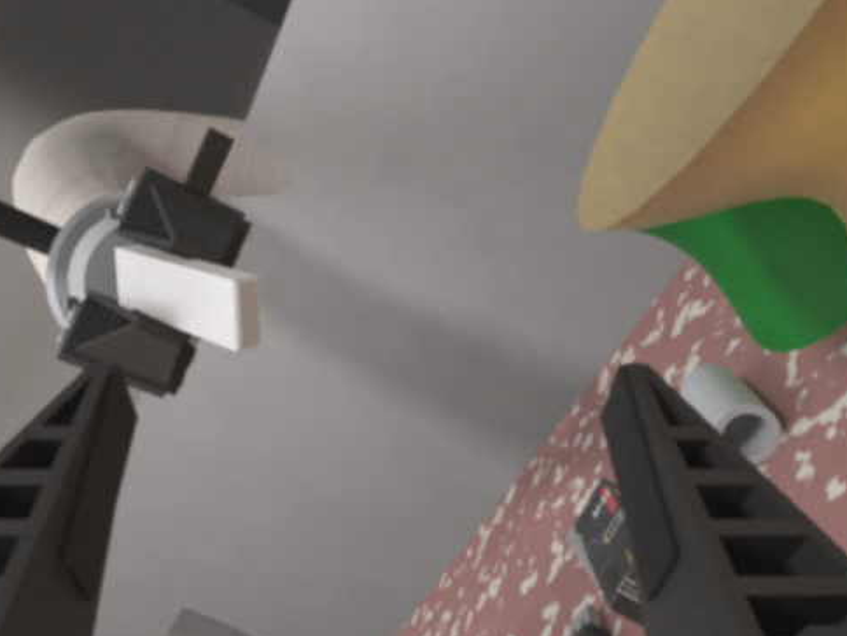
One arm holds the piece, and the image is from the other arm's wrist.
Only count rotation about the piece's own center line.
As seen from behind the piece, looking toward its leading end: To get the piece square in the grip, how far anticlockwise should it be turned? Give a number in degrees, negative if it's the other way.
30
